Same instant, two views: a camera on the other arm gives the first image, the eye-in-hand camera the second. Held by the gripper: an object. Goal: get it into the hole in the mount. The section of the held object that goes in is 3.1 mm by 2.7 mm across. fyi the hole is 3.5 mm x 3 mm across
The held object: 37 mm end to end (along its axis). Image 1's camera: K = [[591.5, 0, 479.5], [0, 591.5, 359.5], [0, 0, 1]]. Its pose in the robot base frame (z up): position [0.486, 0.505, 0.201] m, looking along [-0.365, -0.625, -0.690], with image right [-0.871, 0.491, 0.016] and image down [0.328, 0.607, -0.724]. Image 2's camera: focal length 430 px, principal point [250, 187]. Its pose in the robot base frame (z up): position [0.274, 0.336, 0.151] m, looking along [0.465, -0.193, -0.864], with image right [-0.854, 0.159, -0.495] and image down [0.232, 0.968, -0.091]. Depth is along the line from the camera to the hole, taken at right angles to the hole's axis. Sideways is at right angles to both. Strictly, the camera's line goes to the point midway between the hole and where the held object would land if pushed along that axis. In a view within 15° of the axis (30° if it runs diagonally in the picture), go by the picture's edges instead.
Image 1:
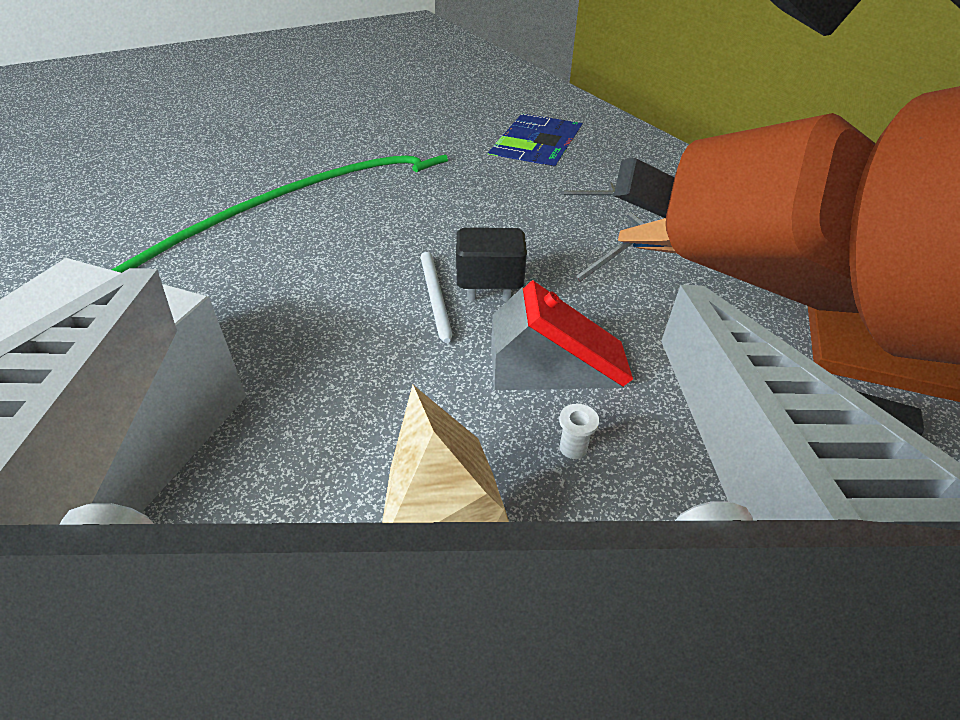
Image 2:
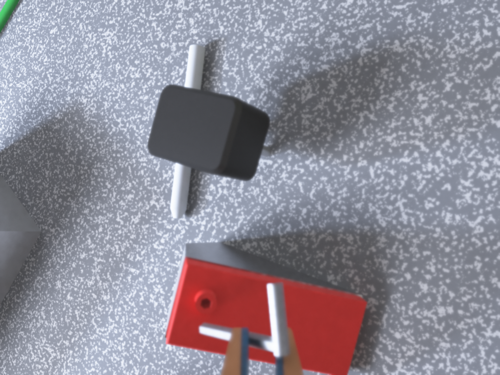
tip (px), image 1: [577, 279]
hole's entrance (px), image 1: [555, 297]
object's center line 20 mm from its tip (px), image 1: [616, 251]
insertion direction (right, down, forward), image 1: [-0.64, 0.57, 0.51]
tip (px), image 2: [204, 328]
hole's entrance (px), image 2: [206, 303]
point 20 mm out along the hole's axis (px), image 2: [208, 330]
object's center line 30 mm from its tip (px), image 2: [266, 343]
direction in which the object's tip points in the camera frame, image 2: [-0.53, 0.17, 0.83]
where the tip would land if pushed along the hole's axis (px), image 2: [202, 310]
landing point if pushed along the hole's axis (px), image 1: [555, 299]
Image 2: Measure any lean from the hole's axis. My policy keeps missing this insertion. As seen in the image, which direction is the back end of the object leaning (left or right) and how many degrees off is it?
Right, 25 degrees
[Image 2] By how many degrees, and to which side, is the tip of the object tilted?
25° to the left
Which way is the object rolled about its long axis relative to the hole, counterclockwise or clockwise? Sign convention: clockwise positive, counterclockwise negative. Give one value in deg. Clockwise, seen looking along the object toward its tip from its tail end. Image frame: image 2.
-15
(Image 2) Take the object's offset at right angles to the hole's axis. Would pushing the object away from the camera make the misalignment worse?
Yes
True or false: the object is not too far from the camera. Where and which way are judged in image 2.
False
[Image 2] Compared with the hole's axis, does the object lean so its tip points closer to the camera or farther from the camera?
farther
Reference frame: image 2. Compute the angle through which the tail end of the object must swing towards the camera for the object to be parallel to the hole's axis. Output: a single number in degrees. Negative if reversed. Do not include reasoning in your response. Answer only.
-13
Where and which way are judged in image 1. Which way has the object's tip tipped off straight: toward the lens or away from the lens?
Toward the lens, by 28°.
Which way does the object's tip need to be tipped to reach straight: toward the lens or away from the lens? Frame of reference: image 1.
Away from the lens, by 28°.
